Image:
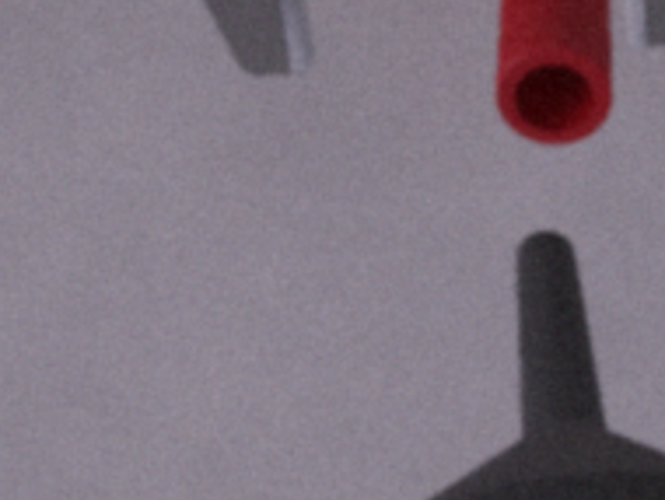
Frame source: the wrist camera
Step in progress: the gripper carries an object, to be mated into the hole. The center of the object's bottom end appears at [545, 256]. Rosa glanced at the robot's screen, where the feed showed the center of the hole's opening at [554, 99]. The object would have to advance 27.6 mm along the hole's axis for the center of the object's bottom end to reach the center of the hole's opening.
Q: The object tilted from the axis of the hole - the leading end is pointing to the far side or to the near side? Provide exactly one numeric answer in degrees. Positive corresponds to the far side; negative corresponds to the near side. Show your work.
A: Leading end at [545, 256]
30 mm back along its center line: [560, 398]
If it were straight, that would be at [543, 432]
The difference has a component of 30.3 px to the near side
At about 5.33 px/mm, that's 30.3 / 5.33 = 5.7 mm
Its back end leans asin(5.7 / 30) = 11° that way, so its leading end points to the far side
Answer: +11
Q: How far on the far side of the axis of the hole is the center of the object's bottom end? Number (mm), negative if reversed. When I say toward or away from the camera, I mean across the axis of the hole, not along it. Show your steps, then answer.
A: Leading end at [545, 256], hole at [554, 99]
Gap along the axis ≈ 27.6 mm
Pushed straight in, it lands at [547, 122]
Its miss has a component of 23.3 px to the far side
Scale that way ≈ 5.78 px/mm
Offset = 23.3 / 5.78 = 4.0 mm
Answer: +4.0
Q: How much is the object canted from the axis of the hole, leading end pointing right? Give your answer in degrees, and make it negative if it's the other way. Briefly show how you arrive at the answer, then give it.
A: Leading end at [545, 256]
30 mm back along its center line: [560, 398]
If it were straight, that would be at [543, 432]
The difference has a component of 17.1 px right
At about 8.39 px/mm, that's 17.1 / 8.39 = 2.0 mm
Its back end leans asin(2.0 / 30) = 4° that way, so its leading end points left
Answer: -4
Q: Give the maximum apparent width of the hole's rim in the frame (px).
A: 81 px
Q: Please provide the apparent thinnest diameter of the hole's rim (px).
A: 68 px
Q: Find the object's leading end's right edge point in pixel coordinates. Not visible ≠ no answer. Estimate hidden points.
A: [575, 256]
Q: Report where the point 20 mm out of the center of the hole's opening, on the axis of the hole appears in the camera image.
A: [553, 194]
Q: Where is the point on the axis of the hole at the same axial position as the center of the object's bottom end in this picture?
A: [552, 233]
